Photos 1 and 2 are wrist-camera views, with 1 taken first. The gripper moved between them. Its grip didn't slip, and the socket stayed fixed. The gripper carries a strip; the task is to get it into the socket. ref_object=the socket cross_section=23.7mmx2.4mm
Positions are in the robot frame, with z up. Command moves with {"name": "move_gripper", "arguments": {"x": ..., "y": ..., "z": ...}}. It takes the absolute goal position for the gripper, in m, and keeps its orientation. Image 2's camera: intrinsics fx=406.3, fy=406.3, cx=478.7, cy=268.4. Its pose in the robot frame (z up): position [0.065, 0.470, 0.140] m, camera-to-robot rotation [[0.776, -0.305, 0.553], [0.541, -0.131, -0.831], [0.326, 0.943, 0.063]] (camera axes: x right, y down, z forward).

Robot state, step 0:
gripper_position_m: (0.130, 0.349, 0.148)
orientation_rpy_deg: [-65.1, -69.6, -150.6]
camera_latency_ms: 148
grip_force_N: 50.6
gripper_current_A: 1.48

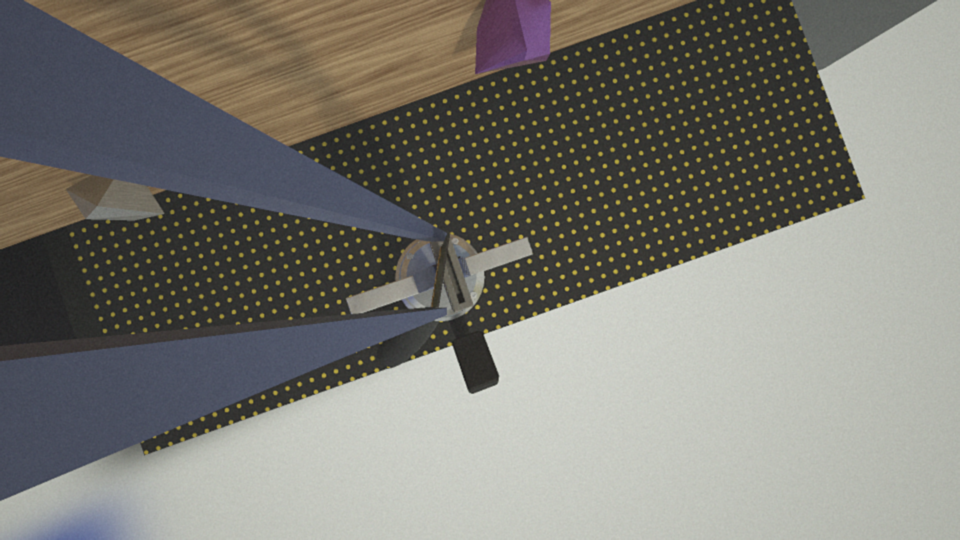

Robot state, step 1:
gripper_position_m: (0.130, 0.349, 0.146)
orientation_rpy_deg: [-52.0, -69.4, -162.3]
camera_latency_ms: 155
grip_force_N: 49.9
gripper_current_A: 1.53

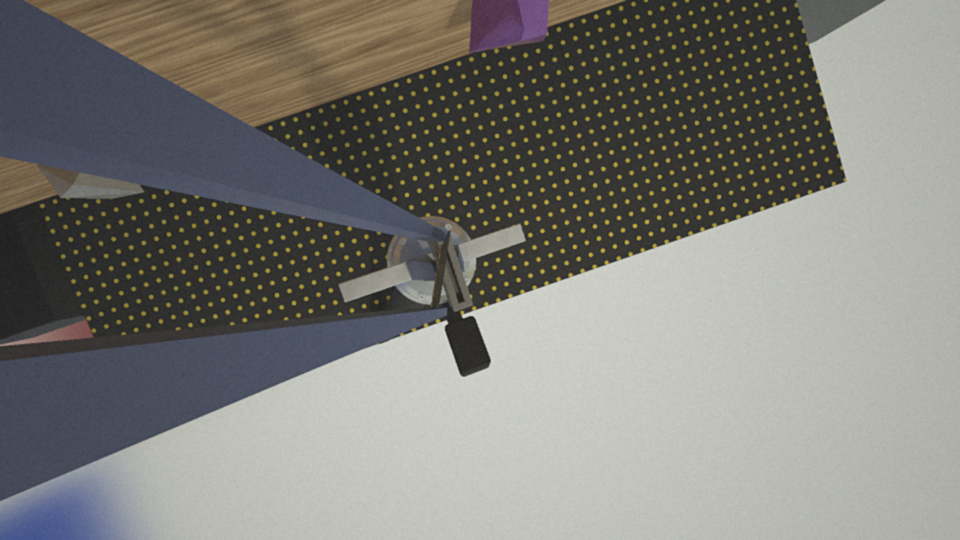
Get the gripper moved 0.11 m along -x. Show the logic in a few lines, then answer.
Now at (0.130, 0.349, 0.146)
Move by (-0.110, 0.000, 0.000)
x: 0.130 - 0.110 = 0.020
y: 0.349 + 0.000 = 0.349
z: 0.146 + 0.000 = 0.146
Final answer: {"name": "move_gripper", "arguments": {"x": 0.020, "y": 0.349, "z": 0.146}}

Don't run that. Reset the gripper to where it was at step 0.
{"name": "move_gripper", "arguments": {"x": 0.130, "y": 0.349, "z": 0.148}}

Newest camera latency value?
155 ms
